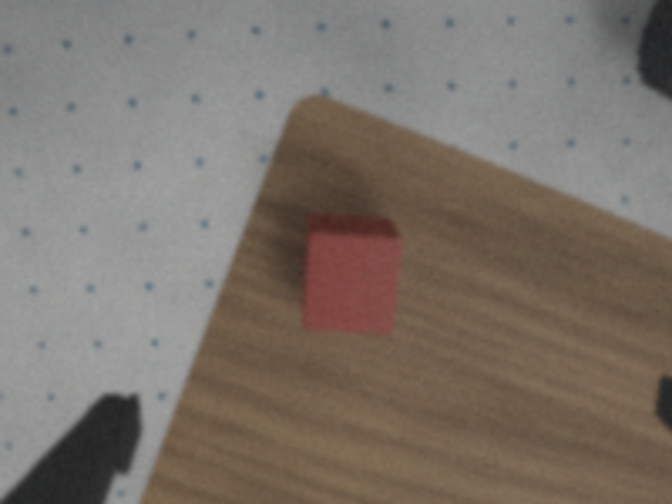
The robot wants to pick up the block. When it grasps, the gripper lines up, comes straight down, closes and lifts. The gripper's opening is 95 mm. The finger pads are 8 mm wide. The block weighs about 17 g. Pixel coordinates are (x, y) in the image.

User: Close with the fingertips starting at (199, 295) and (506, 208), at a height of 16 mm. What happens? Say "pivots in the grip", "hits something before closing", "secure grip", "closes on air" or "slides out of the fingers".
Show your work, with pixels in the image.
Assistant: Way in: clear.
The fingers overlap it by 9 mm from their tips.
Width at the pads: 29 mm
Once gripped, the pads press on it about 10° from head-on.
Weight: about 17 g
Center of mass: (348, 271), 7 mm horizontally from the middle of where it's gripped
The pads can hold that.
Answer: secure grip
